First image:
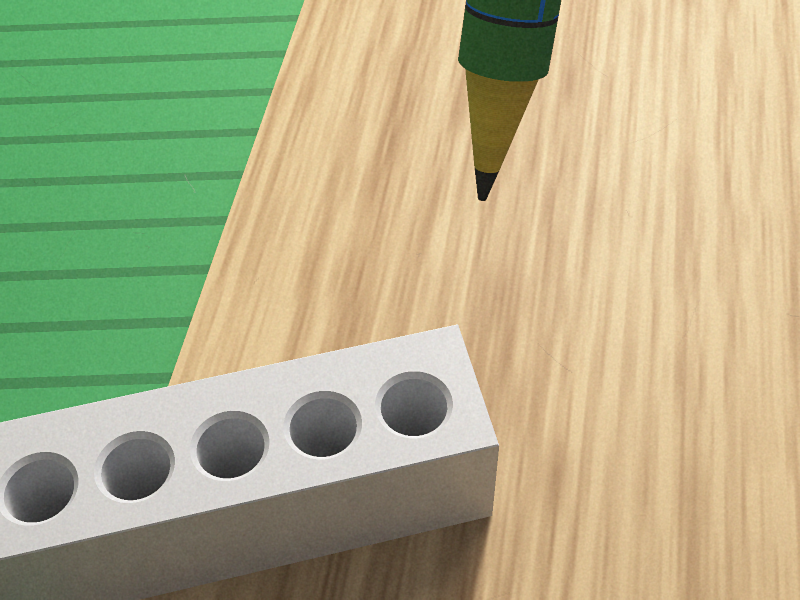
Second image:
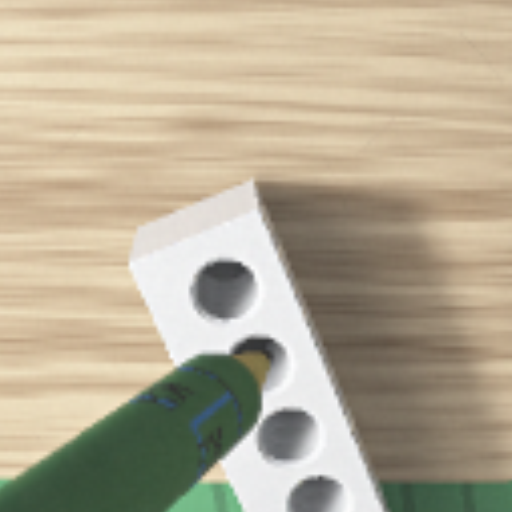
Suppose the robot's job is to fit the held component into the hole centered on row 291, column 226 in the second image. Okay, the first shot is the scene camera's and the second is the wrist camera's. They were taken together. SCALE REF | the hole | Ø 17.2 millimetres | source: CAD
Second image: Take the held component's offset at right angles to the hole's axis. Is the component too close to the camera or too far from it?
Too close

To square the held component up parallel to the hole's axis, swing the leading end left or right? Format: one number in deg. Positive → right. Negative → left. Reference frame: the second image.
-22

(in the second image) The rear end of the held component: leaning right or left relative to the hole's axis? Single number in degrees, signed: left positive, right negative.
22

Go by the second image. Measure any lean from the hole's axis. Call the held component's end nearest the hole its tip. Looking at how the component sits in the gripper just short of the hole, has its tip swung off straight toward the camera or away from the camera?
Its tip has swung 6° away from the camera.

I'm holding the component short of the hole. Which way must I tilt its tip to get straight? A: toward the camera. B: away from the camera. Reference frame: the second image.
A
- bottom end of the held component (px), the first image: [482, 199]
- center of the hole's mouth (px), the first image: [413, 404]
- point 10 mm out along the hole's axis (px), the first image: [413, 383]
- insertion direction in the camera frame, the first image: [0.02, 0.60, 0.80]
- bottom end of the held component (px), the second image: [269, 355]
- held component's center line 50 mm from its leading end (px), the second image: [156, 446]
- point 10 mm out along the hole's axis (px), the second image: [227, 303]
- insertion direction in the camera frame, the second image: [0.04, -0.31, 0.95]
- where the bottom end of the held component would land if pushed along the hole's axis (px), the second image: [251, 237]
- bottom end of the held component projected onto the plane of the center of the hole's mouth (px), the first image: [469, 433]
